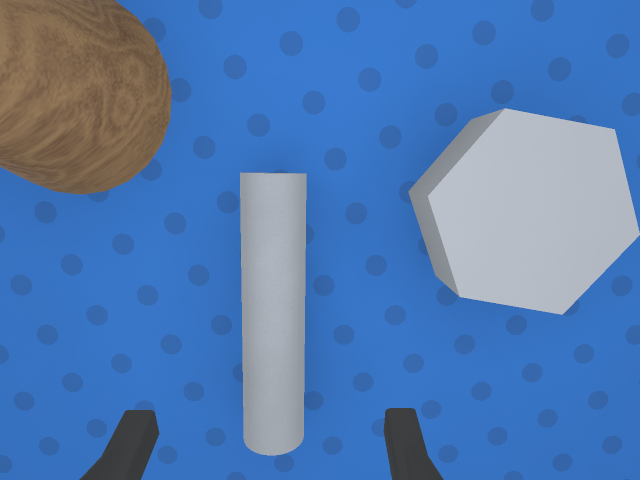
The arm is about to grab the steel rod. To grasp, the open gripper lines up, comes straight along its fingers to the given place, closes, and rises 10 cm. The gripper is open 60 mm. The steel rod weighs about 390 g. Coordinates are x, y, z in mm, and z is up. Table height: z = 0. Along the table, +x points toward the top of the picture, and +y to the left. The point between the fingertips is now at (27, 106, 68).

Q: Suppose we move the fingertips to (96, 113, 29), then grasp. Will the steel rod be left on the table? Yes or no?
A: Yes

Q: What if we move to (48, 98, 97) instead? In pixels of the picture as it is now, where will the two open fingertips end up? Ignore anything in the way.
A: (138, 405) and (451, 403)
